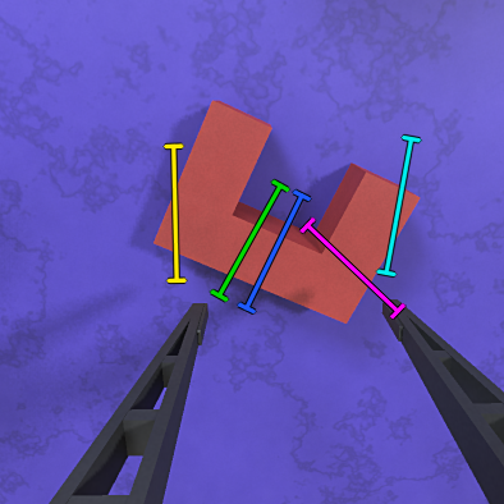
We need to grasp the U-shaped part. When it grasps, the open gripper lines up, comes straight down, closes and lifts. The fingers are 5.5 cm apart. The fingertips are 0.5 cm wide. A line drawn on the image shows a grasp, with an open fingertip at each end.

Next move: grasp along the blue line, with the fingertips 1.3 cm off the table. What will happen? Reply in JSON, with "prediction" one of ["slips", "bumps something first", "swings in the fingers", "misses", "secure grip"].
{"prediction": "secure grip"}
